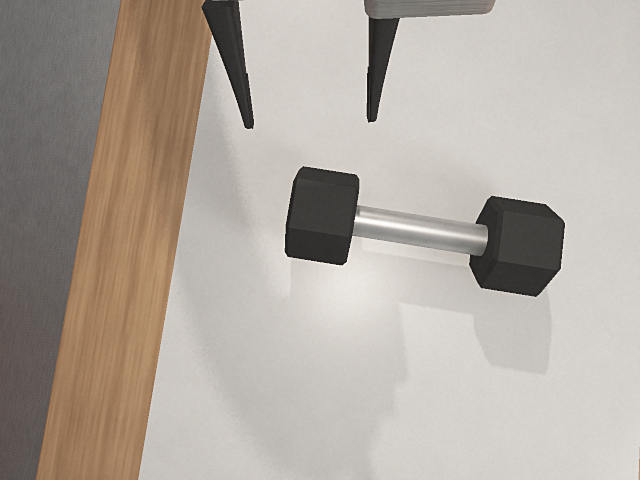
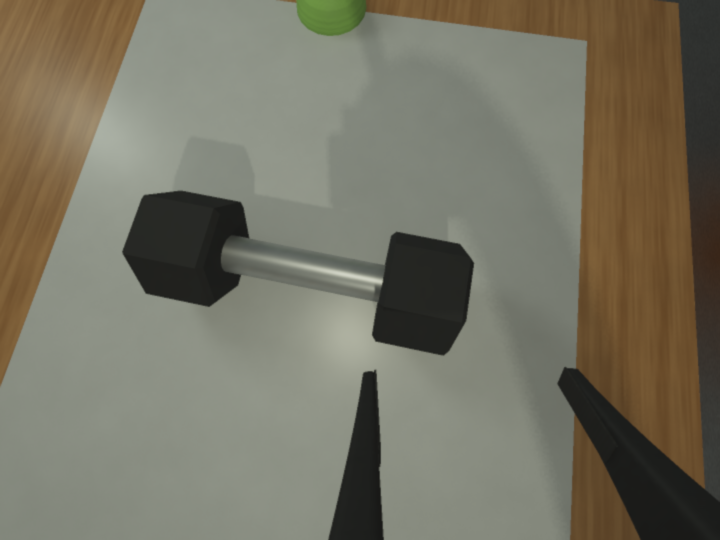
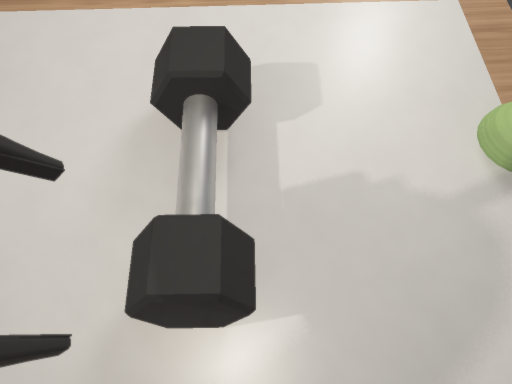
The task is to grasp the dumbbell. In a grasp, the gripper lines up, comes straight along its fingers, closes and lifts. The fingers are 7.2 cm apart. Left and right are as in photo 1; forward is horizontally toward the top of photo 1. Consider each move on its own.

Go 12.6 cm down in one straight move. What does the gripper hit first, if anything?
The table

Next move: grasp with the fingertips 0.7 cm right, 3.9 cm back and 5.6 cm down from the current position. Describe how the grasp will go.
It slips out of the fingers as they lift.

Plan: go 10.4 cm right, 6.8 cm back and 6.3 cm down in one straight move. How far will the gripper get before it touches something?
About 9.1 cm

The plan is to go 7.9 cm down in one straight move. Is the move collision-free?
Yes
